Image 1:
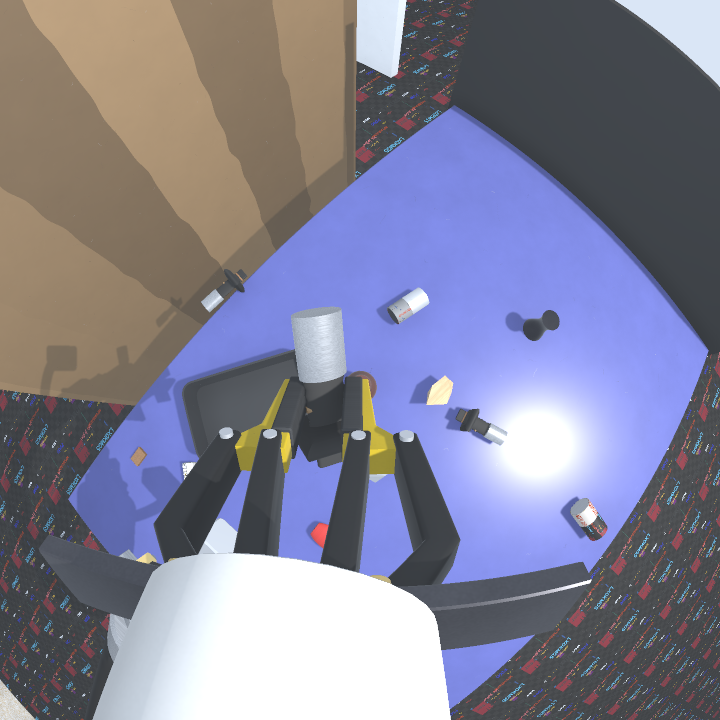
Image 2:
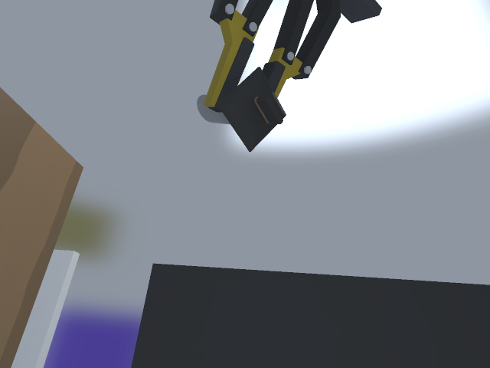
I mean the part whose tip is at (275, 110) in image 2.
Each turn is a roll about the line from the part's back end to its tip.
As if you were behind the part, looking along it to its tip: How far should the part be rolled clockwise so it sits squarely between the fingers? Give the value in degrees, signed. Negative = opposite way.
26
